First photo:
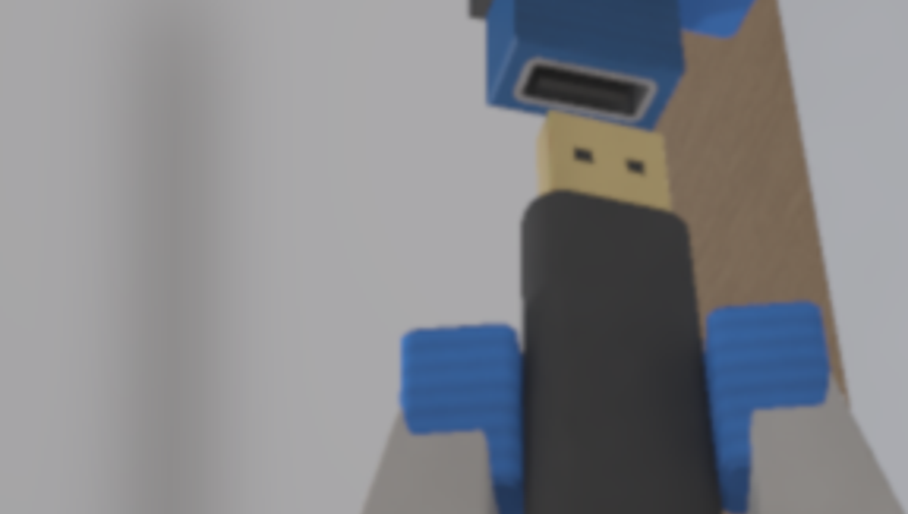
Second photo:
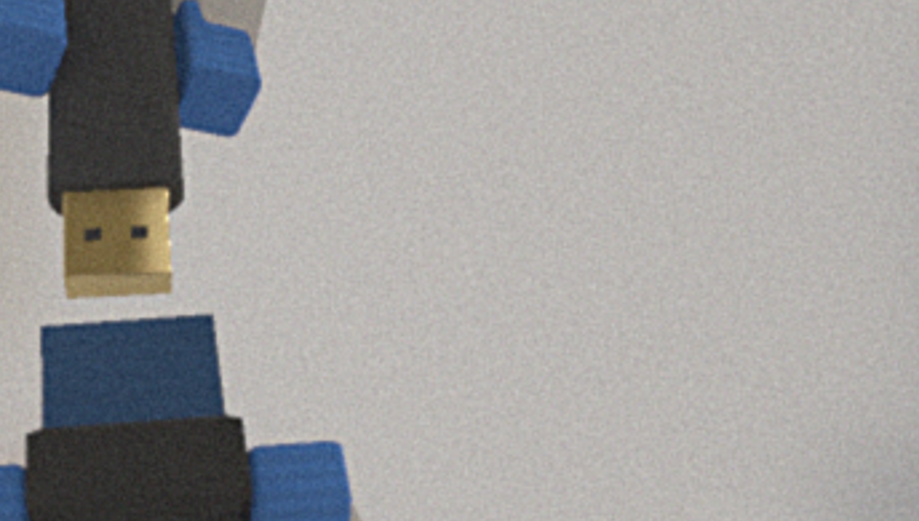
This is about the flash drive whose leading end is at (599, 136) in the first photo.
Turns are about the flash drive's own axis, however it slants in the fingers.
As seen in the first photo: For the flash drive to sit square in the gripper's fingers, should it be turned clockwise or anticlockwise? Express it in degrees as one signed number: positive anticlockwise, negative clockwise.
21.9

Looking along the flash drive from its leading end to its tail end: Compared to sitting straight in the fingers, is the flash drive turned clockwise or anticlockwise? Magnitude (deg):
21.9° anticlockwise

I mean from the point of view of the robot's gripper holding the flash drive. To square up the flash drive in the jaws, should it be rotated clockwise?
No
